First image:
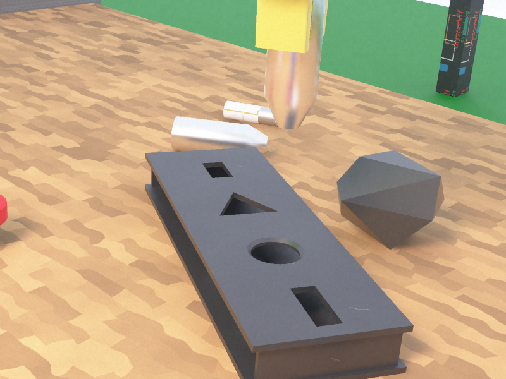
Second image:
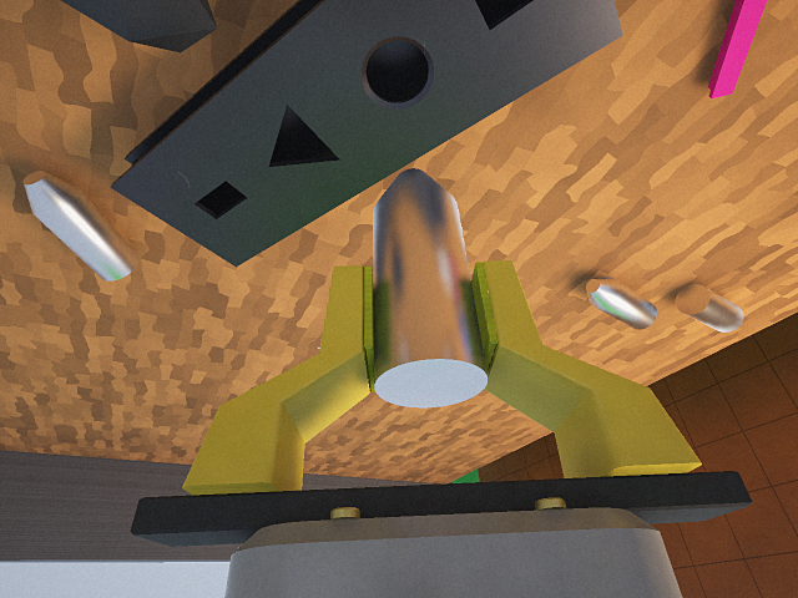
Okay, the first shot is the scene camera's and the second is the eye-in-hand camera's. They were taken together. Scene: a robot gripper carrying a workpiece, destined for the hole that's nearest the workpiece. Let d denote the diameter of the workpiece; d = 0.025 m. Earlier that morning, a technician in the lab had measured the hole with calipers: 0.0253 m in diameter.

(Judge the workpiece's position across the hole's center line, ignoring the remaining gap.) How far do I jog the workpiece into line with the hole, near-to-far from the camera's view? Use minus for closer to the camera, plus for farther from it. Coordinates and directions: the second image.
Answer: +0.8 mm
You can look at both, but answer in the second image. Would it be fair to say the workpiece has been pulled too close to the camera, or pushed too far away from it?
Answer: pulled
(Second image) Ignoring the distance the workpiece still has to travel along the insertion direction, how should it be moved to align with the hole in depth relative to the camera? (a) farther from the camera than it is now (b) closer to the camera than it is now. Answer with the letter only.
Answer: a
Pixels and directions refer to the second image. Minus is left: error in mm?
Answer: 1.1 mm
